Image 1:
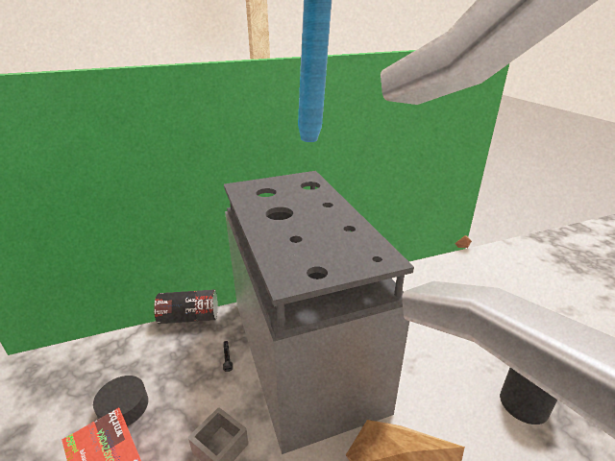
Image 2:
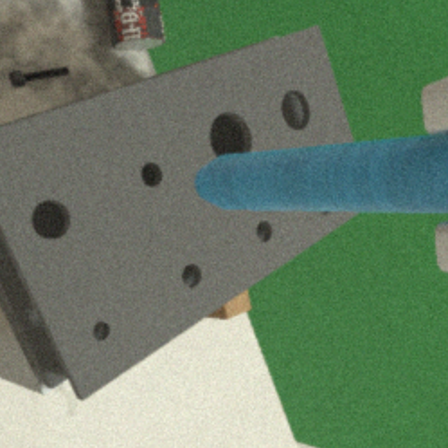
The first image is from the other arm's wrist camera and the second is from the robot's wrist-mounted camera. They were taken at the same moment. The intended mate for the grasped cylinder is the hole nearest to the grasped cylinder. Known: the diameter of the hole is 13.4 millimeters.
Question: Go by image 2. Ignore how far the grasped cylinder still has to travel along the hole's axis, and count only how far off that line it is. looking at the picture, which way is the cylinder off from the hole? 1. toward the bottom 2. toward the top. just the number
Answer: 2

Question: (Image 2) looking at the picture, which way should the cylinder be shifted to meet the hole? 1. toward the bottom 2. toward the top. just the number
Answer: 1

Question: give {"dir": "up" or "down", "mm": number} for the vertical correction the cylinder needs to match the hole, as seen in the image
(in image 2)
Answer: {"dir": "down", "mm": 4}

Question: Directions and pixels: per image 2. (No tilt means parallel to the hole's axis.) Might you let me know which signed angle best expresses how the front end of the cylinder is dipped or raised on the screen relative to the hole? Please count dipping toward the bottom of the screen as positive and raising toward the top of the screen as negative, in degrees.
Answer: -3°

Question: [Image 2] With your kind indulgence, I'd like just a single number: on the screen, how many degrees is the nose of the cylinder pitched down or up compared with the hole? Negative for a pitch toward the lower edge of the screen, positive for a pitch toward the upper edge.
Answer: +3°

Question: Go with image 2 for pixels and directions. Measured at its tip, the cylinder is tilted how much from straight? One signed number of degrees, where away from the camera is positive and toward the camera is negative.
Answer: +3°

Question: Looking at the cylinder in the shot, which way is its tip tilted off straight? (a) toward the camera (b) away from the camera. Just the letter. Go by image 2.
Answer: b

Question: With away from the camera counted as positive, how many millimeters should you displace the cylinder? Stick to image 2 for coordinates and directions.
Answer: -3 mm

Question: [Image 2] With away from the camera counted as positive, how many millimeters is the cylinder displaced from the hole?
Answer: 3 mm
